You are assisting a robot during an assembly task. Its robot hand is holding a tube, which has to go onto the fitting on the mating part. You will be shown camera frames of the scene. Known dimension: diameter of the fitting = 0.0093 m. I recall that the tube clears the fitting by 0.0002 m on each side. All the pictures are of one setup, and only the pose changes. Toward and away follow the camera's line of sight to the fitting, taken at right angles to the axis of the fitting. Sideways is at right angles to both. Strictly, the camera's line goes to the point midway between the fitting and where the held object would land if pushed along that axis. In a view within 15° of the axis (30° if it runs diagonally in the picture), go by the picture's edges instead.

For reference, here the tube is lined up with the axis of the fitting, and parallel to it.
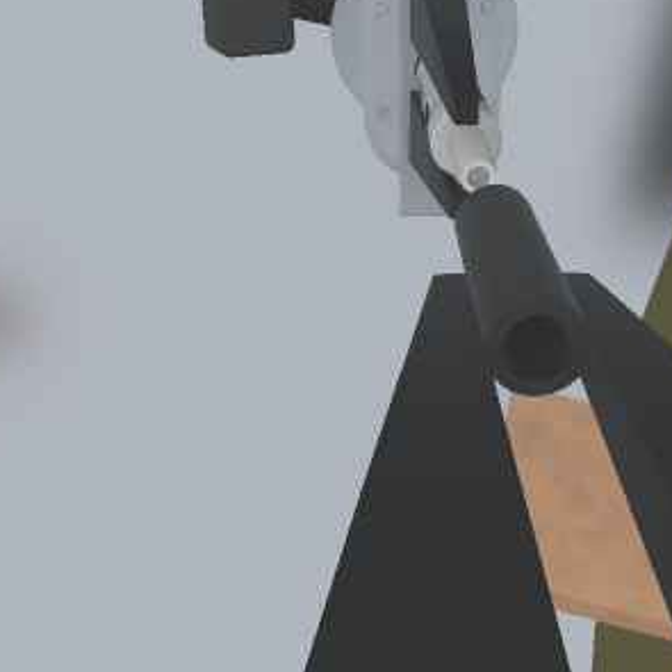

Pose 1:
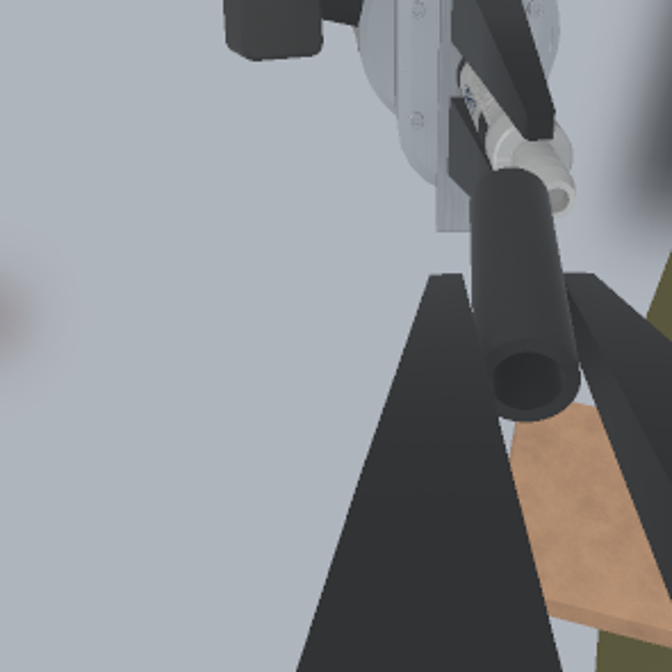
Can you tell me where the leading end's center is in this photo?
(509, 203)

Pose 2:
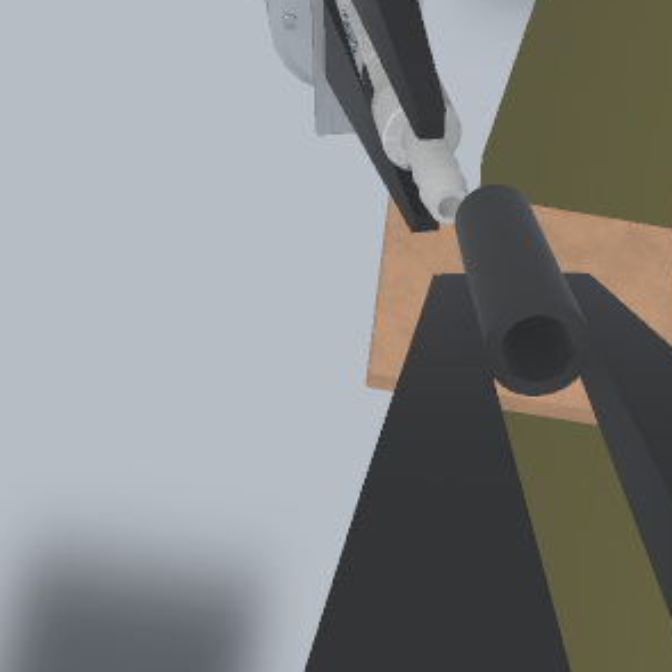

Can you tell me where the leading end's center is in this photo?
(493, 221)

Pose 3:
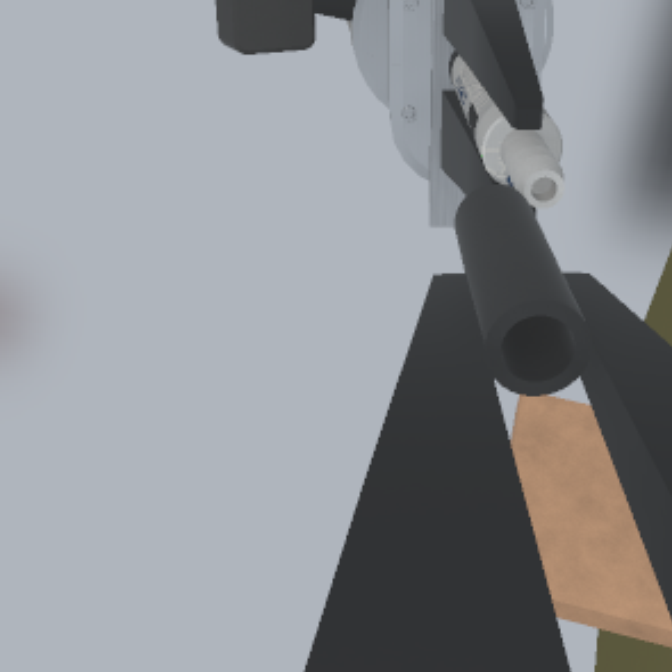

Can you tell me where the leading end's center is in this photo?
(493, 221)
